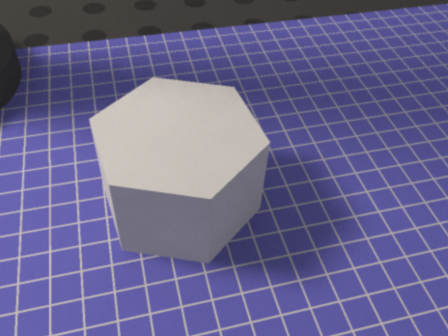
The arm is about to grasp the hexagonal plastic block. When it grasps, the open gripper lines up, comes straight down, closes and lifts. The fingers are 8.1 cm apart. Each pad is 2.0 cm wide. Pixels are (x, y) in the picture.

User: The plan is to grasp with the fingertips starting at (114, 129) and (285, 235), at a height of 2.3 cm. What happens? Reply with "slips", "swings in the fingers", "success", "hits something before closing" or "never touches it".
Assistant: success
